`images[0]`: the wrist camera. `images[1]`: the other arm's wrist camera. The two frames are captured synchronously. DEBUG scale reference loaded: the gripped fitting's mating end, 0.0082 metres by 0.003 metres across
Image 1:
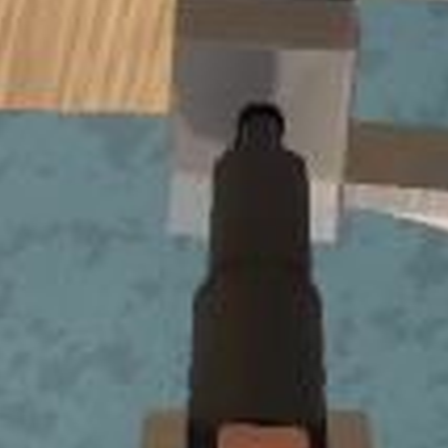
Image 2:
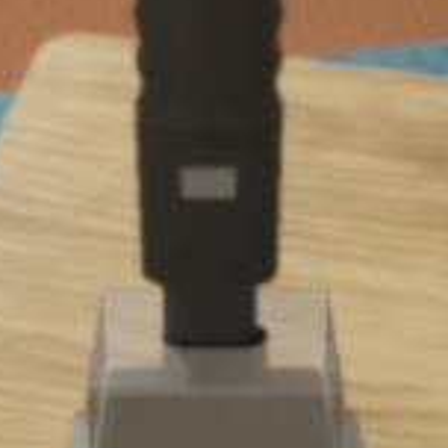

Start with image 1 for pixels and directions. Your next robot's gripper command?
It's lined up and straight, so guide it straight in.
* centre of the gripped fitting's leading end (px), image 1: [258, 152]
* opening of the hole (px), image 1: [258, 147]
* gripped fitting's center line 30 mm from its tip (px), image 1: [256, 395]
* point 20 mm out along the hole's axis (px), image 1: [258, 297]
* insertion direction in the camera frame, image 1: [0.00, -0.59, 0.80]
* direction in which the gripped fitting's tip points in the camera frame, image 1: [0.00, -0.60, 0.80]
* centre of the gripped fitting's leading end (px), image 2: [210, 333]
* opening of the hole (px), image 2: [215, 334]
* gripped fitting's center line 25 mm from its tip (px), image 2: [208, 56]
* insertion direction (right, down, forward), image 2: [0.00, 0.86, 0.51]
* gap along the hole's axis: 0.2 mm
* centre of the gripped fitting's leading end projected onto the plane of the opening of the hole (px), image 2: [210, 335]
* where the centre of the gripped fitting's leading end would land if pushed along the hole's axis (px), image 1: [258, 151]
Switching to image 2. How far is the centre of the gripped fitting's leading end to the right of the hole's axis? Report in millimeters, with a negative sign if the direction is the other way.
-0.4
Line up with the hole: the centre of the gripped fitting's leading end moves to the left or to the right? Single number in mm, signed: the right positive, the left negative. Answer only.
0.4
